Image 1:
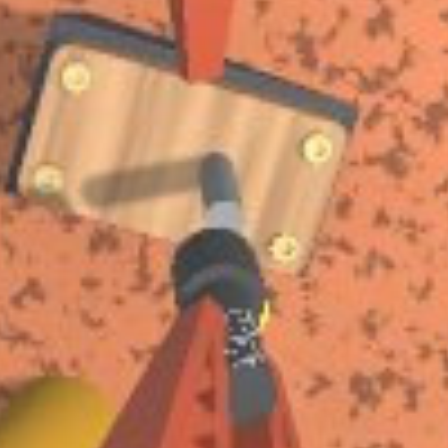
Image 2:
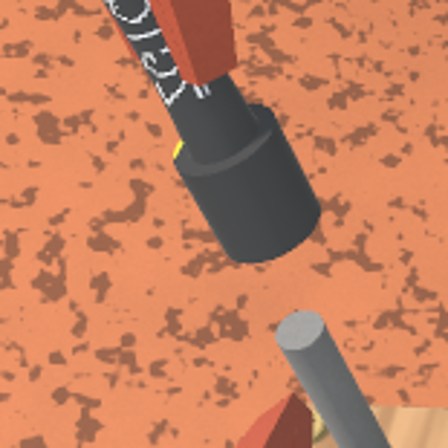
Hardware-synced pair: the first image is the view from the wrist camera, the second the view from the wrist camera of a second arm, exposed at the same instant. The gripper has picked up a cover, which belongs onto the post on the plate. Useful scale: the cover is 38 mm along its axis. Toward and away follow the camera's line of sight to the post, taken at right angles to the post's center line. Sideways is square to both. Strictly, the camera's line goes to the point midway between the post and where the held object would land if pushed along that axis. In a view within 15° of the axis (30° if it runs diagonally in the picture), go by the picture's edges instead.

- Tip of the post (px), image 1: (225, 220)
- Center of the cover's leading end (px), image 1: (214, 267)
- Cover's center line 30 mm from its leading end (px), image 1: (235, 363)
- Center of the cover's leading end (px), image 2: (273, 228)
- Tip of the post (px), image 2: (299, 329)
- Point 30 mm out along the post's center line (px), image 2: (204, 161)
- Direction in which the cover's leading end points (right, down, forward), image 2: [0.36, 0.65, 0.67]
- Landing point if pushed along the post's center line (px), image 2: (315, 307)
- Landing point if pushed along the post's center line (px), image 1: (211, 240)

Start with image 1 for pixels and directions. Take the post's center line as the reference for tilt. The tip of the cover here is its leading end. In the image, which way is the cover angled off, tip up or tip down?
Tip up

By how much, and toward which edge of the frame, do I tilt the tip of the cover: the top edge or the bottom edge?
8° toward the bottom edge

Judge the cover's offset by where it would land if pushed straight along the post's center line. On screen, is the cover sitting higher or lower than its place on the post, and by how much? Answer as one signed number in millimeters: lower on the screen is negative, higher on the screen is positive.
-3.3 mm

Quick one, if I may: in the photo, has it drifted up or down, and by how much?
Down, 3.3 mm

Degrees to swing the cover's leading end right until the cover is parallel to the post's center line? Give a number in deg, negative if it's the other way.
3

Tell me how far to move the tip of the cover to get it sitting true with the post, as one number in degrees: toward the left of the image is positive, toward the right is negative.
-3°
